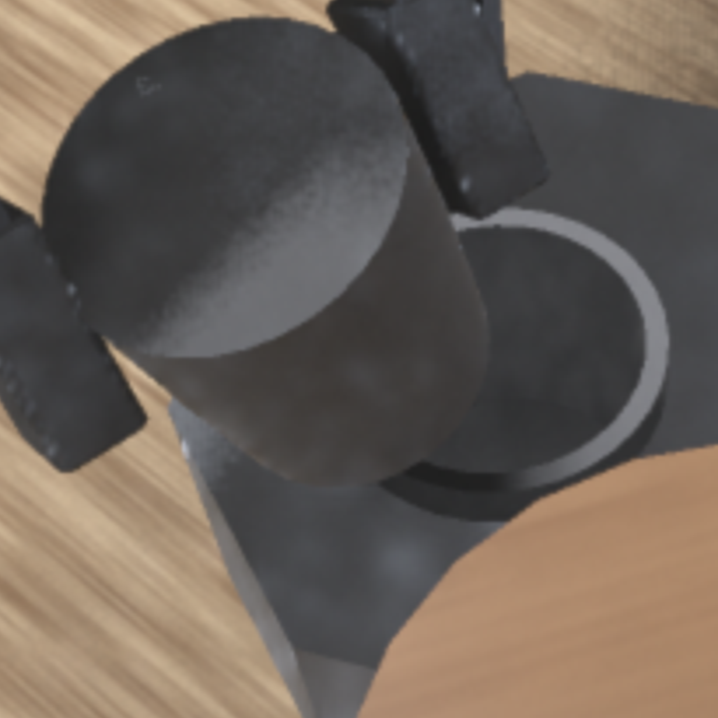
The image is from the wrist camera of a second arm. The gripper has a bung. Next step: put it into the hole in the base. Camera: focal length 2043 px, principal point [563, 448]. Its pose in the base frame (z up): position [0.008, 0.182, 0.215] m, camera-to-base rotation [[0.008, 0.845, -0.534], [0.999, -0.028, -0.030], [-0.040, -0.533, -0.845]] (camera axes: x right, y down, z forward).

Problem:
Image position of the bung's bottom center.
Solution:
[353, 356]
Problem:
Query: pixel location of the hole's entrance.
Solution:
[495, 344]
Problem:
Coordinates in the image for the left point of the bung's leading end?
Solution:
[222, 393]
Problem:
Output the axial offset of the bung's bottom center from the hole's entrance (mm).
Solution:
9.8 mm
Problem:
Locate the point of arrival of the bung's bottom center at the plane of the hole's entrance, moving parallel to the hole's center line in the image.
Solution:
[367, 417]
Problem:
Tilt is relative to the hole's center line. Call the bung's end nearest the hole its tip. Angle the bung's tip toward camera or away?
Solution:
toward
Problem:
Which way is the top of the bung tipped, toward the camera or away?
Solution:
toward
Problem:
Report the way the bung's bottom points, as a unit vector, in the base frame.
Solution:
[-0.15, 0.19, -0.97]
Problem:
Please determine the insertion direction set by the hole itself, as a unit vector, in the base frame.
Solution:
[0.00, 0.00, -1.00]
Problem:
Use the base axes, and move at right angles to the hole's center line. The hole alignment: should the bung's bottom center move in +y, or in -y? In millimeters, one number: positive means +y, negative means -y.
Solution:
+11.7
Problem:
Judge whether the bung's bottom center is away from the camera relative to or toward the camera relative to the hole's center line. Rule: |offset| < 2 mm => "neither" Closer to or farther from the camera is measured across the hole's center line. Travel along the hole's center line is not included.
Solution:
Toward
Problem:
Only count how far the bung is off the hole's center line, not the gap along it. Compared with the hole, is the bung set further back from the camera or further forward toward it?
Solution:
Further forward
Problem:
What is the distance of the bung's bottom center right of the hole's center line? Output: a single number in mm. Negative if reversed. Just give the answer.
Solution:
-12.8
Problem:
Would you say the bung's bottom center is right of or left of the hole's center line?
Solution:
Left
